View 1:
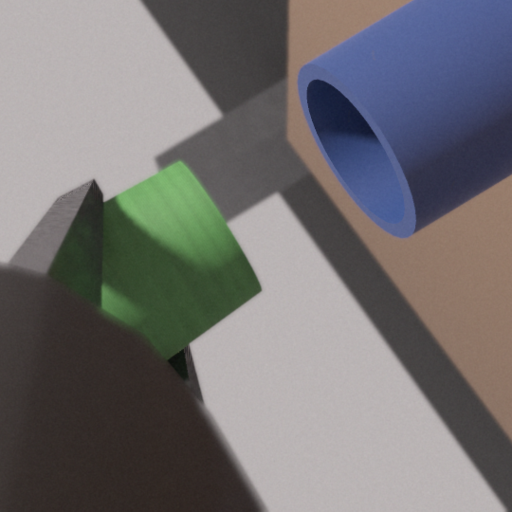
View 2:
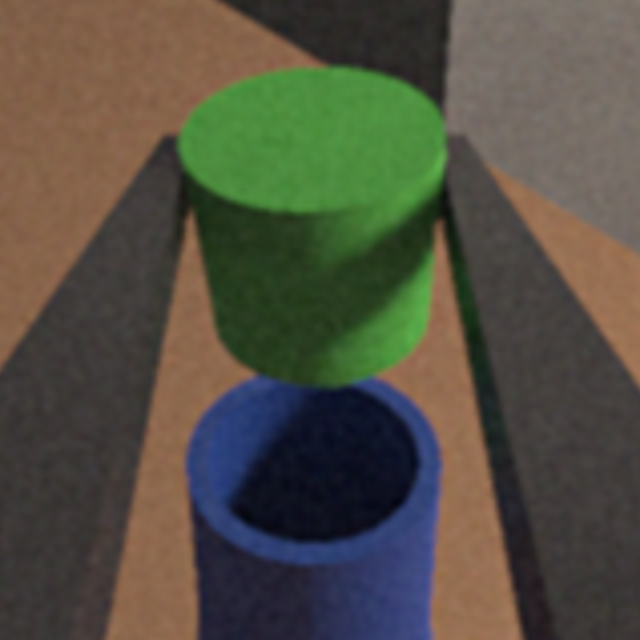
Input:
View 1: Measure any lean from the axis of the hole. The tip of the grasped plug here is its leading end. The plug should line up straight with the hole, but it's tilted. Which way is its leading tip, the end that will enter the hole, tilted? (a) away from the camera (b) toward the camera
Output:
b
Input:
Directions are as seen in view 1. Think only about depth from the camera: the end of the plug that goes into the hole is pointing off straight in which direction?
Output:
Toward the camera
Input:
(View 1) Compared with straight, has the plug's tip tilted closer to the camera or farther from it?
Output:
Closer to the camera.
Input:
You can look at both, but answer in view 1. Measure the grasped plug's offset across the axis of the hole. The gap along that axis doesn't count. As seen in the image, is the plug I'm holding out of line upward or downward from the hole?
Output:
upward
